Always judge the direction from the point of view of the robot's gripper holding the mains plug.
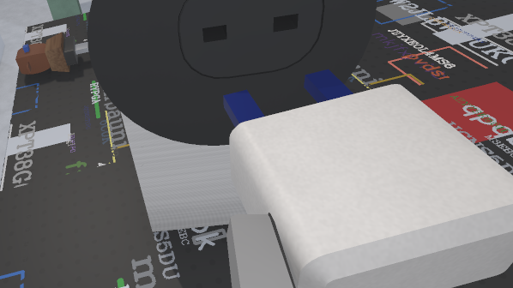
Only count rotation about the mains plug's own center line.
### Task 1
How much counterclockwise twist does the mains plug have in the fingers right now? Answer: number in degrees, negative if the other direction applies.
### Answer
+10

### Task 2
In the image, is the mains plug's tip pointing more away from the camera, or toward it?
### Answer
Away
